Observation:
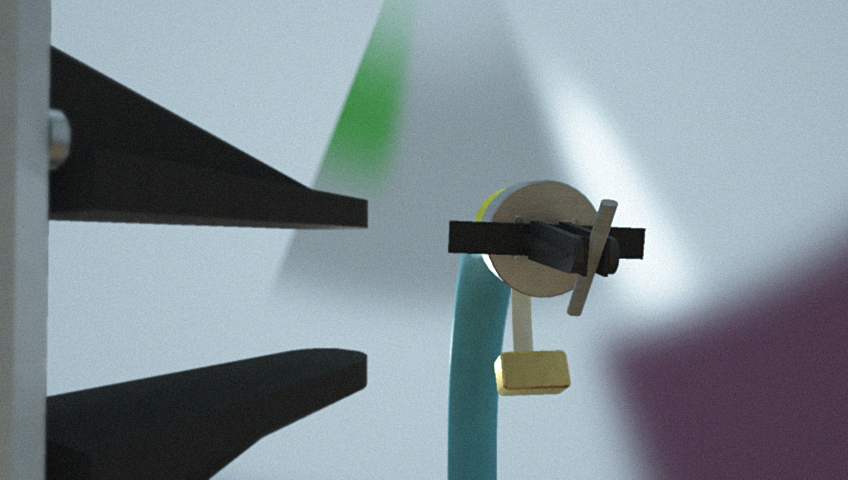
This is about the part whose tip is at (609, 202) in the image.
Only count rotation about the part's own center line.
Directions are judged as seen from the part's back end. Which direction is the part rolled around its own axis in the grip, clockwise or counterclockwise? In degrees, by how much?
0°
